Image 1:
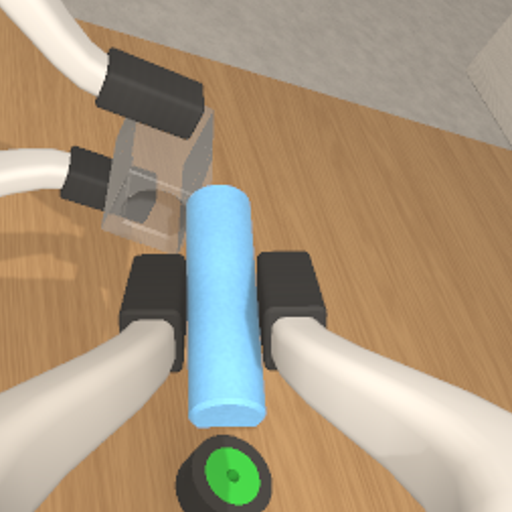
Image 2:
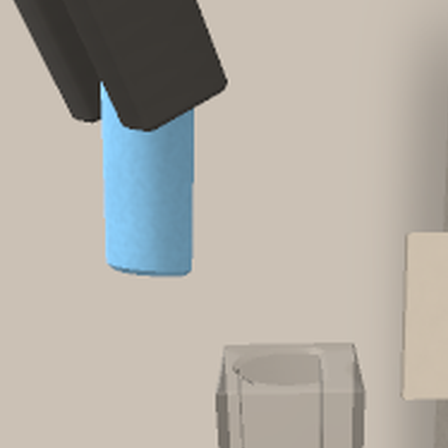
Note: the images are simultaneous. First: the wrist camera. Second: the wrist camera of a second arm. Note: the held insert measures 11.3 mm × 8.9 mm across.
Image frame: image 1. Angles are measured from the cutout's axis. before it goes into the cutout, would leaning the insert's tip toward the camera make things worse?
yes
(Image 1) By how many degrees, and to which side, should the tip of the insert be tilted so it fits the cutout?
3° to the right
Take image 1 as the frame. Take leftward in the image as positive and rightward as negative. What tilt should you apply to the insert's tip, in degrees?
-3°
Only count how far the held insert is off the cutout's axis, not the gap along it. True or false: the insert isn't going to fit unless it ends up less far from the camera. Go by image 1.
False
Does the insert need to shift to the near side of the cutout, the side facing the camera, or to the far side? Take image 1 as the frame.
far
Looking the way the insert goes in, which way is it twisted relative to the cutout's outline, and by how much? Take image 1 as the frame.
Counterclockwise, 24°
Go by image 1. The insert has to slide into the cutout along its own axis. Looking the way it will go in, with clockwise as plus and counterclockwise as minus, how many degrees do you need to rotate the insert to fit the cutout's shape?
+24°
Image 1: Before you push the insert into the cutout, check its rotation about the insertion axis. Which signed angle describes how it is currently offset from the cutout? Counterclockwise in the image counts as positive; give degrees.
+24°
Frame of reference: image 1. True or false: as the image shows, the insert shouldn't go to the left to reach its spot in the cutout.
False
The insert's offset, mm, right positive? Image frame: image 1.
12 mm
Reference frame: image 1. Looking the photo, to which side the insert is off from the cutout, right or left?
Right
